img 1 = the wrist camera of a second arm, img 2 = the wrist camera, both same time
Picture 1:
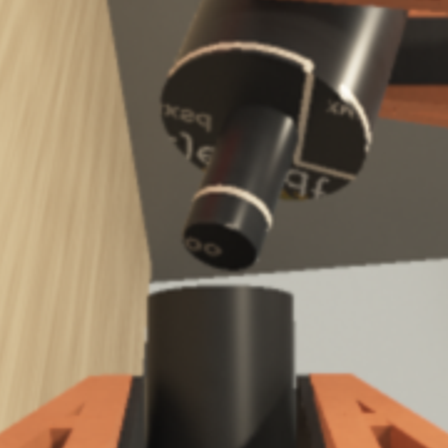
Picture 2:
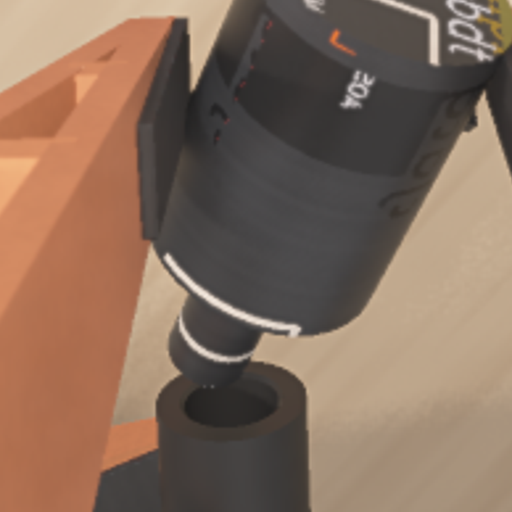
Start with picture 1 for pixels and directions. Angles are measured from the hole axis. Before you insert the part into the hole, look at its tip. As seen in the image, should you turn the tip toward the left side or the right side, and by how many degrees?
The right side, 16.7 degrees
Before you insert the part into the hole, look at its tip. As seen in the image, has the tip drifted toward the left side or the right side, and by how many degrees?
The left side, 16.7 degrees
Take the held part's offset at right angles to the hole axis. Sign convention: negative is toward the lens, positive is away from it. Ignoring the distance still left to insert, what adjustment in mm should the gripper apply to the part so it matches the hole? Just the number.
2
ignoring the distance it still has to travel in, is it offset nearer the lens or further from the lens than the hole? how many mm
nearer the lens, 2 mm
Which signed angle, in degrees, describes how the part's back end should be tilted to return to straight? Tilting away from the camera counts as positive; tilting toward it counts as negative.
-24.1°
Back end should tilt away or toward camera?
toward
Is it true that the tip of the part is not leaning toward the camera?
No
